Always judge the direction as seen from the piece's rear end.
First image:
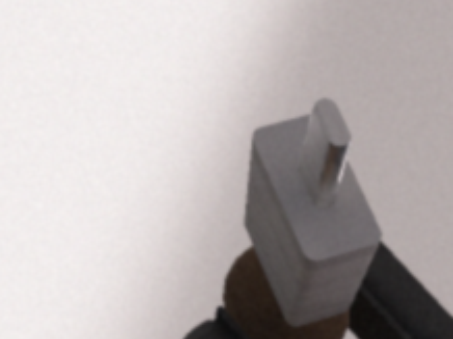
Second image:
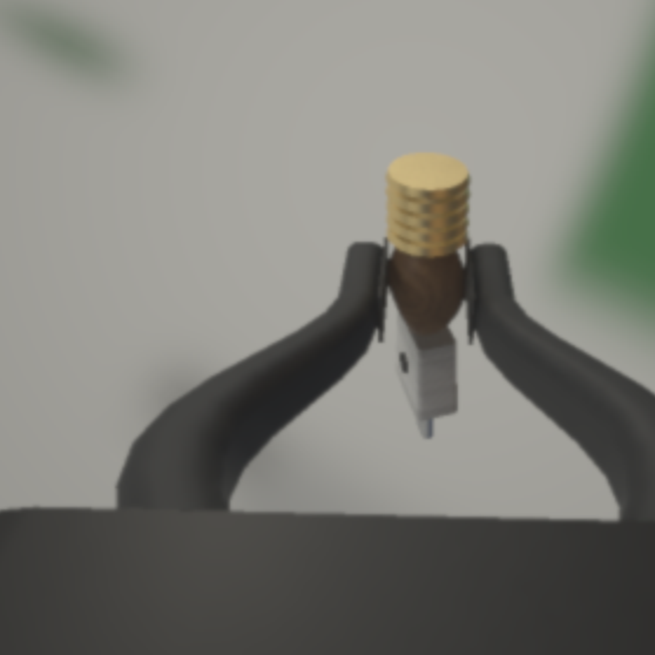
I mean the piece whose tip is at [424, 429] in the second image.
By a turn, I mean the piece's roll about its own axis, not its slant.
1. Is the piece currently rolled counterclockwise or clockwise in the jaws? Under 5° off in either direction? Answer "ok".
Counterclockwise
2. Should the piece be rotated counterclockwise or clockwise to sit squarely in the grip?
Clockwise
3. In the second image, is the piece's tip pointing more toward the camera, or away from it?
Away
